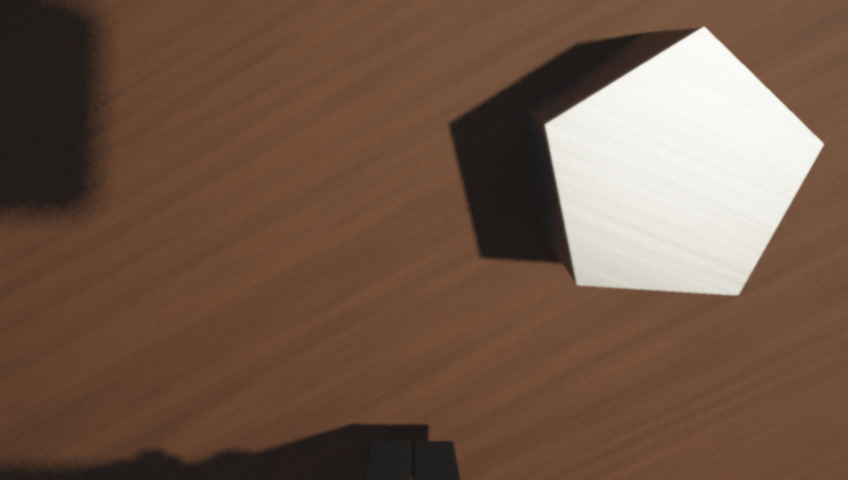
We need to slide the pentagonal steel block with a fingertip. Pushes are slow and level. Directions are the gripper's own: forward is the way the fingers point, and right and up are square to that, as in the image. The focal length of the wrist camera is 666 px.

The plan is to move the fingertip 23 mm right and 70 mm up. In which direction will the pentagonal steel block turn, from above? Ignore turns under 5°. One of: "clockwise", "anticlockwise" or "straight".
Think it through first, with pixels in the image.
The push goes from [411, 465] to [549, 109].
In the image, it goes mostly up.
The center of mass is at [649, 165]. Projected to the push's height, it's at [642, 162].
The push's line passes left of the center of mass.
Pushing up, left of the center of mass, turns it clockwise.
Answer: clockwise
